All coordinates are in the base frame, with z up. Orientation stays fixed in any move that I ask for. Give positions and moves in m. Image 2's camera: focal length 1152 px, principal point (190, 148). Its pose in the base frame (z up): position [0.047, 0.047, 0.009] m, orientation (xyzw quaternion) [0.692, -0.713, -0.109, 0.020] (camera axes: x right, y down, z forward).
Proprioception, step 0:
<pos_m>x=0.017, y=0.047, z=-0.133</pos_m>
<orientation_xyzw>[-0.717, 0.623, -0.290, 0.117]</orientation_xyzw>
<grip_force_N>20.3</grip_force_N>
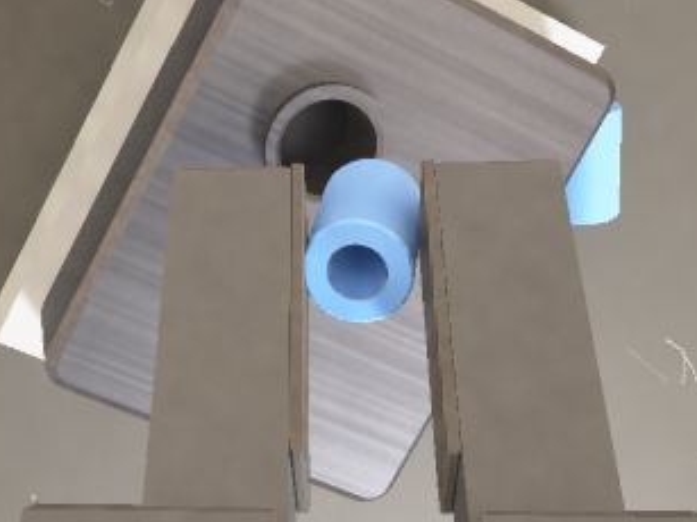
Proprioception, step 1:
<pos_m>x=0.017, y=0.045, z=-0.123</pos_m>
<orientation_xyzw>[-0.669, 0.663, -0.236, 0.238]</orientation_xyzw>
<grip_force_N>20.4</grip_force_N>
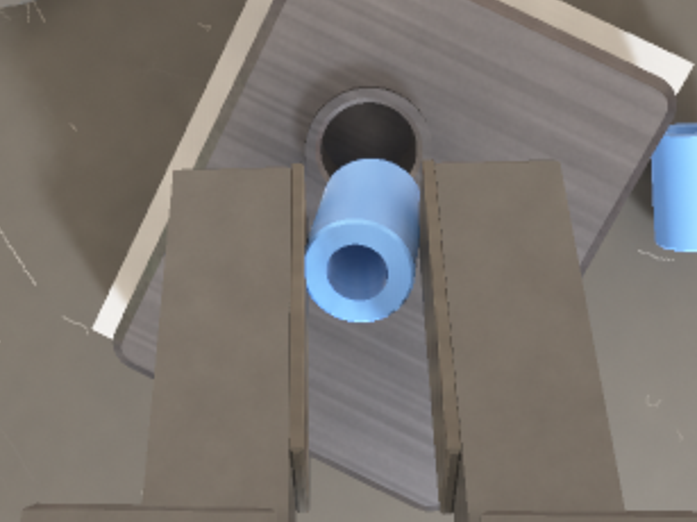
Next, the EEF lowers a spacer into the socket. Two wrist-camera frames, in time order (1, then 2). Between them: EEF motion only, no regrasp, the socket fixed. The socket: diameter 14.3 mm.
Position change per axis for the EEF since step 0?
x=0.000, y=-0.002, z=0.010

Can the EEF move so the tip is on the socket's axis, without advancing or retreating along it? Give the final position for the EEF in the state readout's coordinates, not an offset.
x=0.019, y=0.045, z=-0.123
